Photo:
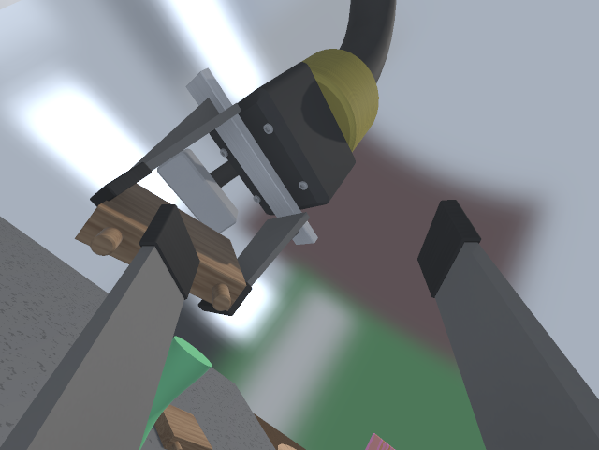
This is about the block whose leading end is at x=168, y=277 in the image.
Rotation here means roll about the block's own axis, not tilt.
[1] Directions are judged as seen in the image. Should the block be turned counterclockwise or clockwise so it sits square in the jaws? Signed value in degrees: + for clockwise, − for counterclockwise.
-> 19
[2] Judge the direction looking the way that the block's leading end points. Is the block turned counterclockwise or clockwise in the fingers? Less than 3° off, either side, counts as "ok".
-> Clockwise
